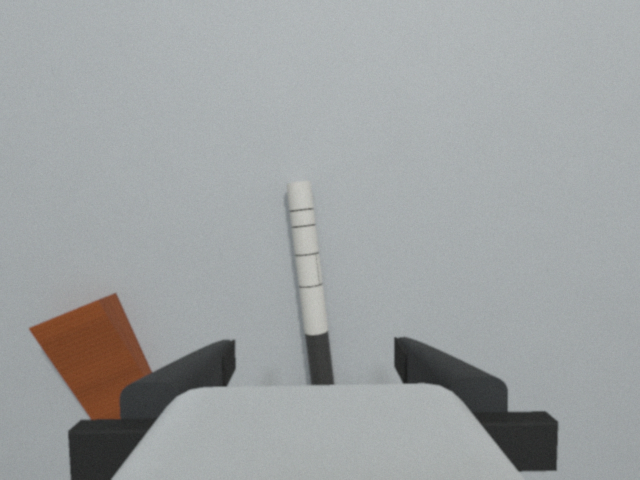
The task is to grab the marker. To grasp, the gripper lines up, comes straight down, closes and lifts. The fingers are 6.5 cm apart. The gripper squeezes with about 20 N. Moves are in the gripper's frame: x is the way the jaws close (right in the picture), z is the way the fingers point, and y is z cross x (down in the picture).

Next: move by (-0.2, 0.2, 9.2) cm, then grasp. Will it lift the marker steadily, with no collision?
No.

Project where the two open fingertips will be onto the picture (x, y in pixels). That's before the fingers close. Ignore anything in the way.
(261, 305) and (360, 303)

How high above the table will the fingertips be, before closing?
1.4 cm

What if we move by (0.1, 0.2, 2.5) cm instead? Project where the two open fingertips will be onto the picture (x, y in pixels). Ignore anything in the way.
(249, 338) and (385, 336)

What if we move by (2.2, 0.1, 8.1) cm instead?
(298, 306) and (401, 305)

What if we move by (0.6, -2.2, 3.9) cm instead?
(261, 283) and (388, 281)

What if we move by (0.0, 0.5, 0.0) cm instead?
(236, 366) and (393, 364)

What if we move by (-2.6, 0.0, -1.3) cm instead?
(158, 368) and (331, 365)

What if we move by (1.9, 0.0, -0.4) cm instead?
(280, 356) and (442, 354)
